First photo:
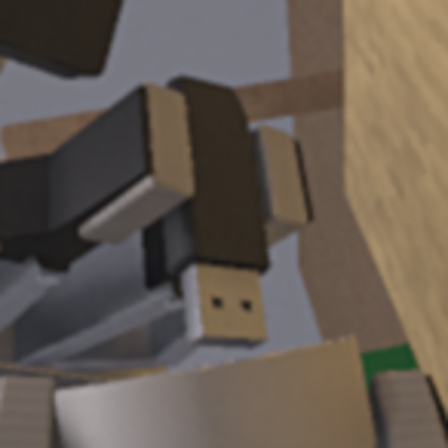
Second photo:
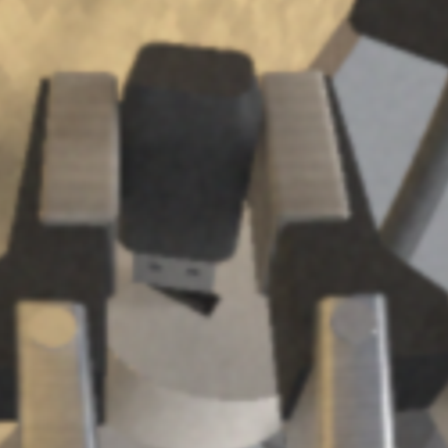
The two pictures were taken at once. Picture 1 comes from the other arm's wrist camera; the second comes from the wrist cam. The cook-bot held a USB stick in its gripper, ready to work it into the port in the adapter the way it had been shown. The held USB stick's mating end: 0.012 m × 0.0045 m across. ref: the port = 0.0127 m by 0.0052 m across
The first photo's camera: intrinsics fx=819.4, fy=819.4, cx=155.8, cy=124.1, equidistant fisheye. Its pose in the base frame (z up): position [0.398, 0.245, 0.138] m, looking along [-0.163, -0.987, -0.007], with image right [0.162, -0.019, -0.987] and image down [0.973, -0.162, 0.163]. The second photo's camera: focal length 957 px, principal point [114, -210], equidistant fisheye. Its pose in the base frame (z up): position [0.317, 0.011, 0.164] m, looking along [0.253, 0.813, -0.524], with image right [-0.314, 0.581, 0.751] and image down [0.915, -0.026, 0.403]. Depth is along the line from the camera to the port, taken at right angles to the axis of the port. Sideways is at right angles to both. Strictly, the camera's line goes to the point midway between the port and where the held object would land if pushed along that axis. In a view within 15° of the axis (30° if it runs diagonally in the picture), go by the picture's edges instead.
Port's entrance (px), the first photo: [223, 362]
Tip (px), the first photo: [228, 343]
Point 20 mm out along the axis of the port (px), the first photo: [199, 235]
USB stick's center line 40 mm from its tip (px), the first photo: [203, 125]
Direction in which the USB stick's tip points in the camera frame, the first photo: [0.07, 0.84, -0.54]
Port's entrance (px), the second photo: [179, 288]
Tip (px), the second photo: [173, 275]
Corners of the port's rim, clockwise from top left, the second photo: [149, 258], [222, 297], [209, 318], [134, 278]
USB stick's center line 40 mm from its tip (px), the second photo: [190, 108]
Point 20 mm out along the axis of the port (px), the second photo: [221, 202]
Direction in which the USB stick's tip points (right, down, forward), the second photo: [0.00, 0.85, 0.52]
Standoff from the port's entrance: 3 mm
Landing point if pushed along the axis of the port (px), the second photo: [168, 286]
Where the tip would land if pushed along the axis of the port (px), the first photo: [232, 360]
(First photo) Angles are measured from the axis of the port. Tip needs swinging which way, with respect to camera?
Away from the camera.
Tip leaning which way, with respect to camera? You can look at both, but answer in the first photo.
Toward the camera.
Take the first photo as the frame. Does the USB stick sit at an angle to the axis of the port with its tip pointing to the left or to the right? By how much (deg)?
Left, 4°
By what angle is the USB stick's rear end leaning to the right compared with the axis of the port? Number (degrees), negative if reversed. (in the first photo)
4
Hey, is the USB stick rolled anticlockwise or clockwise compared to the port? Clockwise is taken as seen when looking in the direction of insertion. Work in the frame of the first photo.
Anticlockwise
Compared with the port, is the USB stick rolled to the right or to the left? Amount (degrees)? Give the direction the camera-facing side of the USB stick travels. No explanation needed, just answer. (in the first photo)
Right, 19°
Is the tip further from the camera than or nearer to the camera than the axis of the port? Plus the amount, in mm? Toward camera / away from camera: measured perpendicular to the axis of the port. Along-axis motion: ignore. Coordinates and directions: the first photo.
Further, 1 mm
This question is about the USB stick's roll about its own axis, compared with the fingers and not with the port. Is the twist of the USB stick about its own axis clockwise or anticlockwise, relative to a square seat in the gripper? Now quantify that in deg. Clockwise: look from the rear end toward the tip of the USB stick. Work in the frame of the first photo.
Clockwise, 9°
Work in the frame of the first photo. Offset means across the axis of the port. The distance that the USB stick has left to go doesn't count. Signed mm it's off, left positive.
-1 mm
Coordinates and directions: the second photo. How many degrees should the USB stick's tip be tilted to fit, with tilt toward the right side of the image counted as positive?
-9°
